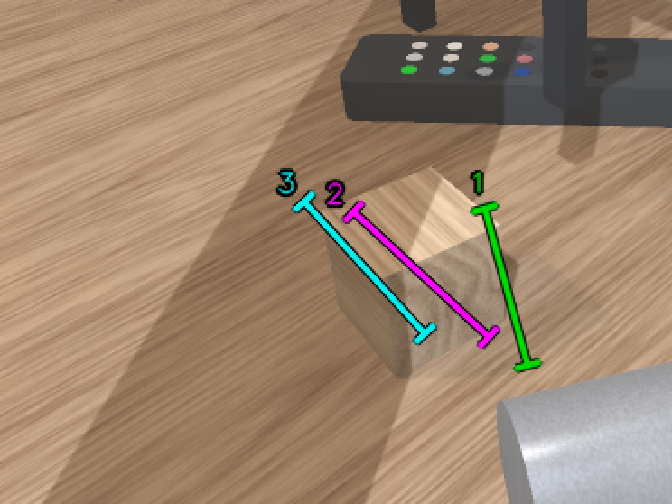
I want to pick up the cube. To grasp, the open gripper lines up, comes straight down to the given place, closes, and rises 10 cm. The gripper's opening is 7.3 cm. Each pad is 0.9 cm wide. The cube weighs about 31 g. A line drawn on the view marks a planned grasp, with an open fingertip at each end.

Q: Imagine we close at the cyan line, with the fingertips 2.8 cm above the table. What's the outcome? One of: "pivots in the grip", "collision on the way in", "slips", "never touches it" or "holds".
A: holds
